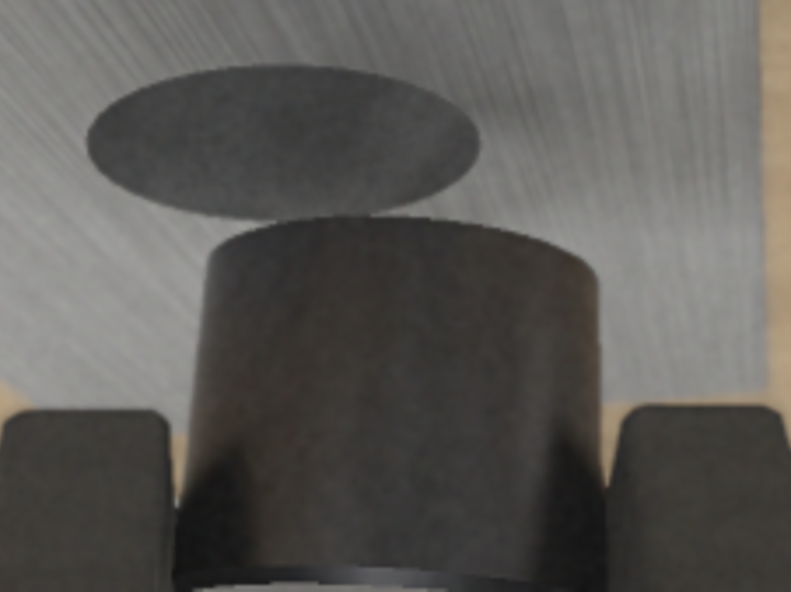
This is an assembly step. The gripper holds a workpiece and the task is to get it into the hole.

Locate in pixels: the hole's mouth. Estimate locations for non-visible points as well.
(284, 151)
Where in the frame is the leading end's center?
(401, 279)
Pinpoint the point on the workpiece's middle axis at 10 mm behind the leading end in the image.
(392, 504)
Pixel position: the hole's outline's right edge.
(480, 149)
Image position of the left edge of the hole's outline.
(87, 153)
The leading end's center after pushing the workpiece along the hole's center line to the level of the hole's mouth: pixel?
(399, 168)
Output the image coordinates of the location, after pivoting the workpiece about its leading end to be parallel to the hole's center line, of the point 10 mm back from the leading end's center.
(407, 502)
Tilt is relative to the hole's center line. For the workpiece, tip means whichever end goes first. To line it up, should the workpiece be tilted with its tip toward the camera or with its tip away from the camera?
Tilt it 2° with its tip away from the camera.
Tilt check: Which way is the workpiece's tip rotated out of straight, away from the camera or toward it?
The tip is rotated 2° toward the camera.
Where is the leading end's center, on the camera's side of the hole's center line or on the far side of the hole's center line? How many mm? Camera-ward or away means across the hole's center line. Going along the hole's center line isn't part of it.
Far side, 2.3 mm
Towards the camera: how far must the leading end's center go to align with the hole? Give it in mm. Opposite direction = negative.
2.3
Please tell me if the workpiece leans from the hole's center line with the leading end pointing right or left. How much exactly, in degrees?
Right, 4 deg
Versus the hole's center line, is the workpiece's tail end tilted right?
No
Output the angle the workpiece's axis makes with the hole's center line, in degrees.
5 deg
